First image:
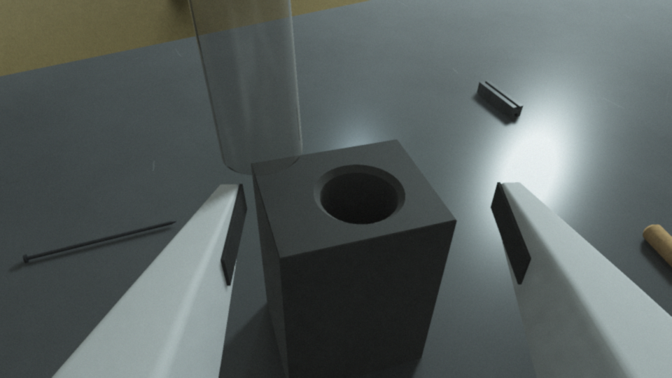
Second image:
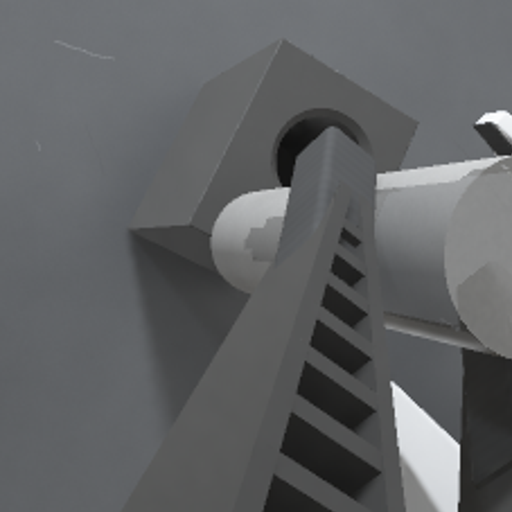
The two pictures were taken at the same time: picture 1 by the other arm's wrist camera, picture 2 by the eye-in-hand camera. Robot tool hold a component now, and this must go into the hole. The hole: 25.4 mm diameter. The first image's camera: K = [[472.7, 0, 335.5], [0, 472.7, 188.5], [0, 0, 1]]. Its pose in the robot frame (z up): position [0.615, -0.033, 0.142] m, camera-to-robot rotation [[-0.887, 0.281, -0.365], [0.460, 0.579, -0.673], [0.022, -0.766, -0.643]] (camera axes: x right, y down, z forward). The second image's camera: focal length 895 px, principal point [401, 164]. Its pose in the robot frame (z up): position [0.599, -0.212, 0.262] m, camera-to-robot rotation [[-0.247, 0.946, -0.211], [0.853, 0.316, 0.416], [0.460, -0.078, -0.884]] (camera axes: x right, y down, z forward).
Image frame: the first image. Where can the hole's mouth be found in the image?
[359, 192]
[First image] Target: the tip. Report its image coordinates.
[262, 153]
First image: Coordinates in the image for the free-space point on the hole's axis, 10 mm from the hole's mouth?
[361, 167]
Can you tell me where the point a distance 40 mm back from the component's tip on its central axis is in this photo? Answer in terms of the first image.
[243, 21]
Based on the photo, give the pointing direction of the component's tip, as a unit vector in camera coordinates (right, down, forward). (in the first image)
[0.03, 0.78, 0.62]
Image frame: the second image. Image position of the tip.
[261, 242]
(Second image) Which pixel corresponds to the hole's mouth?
[324, 163]
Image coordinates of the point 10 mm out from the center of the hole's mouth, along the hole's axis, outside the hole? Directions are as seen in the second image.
[339, 160]
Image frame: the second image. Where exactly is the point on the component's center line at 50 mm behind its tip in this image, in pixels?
[333, 246]
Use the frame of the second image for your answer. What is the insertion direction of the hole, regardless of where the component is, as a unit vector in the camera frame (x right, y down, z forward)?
[-0.46, 0.08, 0.88]
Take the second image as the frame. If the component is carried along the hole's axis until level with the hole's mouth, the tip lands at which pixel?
[243, 242]
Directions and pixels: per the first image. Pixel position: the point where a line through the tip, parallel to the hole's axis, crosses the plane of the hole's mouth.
[266, 188]
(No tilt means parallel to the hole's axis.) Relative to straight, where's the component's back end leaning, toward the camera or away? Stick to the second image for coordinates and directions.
It's leaning toward the camera.
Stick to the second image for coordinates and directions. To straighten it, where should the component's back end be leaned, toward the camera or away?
It should be leaned away from the camera.
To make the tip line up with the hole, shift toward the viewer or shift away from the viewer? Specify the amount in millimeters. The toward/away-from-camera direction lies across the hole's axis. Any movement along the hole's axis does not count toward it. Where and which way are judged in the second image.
away, 24.1 mm
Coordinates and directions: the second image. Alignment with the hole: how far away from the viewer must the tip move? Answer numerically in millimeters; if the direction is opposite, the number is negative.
24.1
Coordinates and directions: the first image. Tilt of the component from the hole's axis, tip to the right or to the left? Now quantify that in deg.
right, 3°
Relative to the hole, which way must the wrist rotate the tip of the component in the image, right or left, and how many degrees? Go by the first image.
Left, 3 degrees
